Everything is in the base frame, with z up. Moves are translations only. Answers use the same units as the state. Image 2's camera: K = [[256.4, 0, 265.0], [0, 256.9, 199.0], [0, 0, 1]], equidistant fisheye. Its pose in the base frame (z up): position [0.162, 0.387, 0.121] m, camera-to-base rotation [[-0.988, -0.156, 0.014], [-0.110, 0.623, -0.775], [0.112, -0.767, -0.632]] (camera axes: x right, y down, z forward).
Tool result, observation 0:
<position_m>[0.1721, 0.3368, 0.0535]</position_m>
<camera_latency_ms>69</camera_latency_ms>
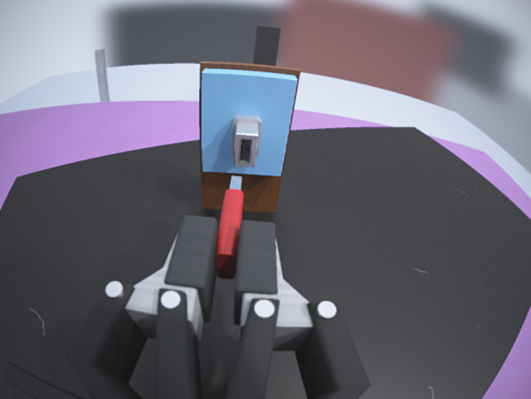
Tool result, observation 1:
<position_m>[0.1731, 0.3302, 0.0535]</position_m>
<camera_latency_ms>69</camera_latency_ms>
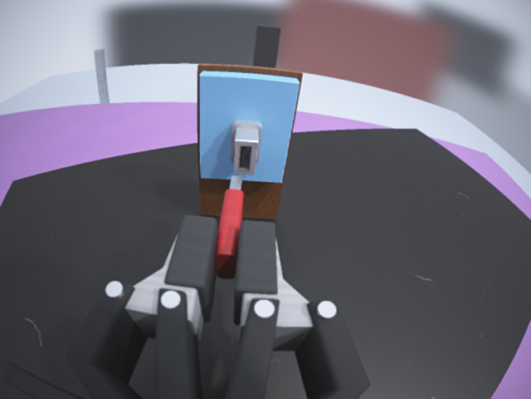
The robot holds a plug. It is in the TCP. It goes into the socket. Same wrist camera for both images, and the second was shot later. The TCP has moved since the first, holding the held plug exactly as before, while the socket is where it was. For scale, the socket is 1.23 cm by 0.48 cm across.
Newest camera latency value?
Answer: 69 ms

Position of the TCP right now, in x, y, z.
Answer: [0.1731, 0.3302, 0.0535]

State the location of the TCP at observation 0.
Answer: [0.1721, 0.3368, 0.0535]
